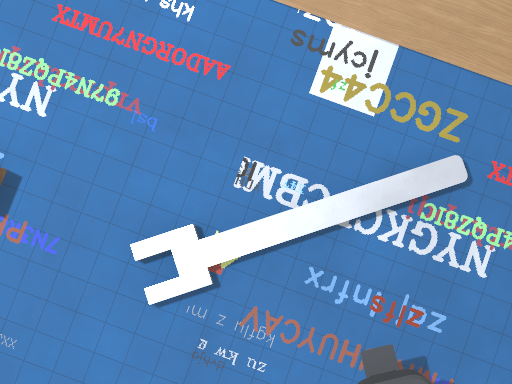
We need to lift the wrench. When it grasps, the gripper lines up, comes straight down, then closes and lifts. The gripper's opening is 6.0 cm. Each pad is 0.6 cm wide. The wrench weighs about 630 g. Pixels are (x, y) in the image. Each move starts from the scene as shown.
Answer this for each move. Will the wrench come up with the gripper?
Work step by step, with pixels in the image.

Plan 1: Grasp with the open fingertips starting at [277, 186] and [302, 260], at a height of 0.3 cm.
Way in: clear.
The fingers overlap it by 1.0 cm from their tips.
Width at the pads: 2.1 cm
Once gripped, the pads press on it head-on.
Weight: about 630 g
Center of mass: [287, 225], 0.2 cm horizontally from the middle of where it's gripped
The pads can hold that.
Answer: Yes.

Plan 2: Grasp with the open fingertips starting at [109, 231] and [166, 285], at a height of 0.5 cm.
Way in: a finger hits the wrench at [167, 284].
Answer: No.
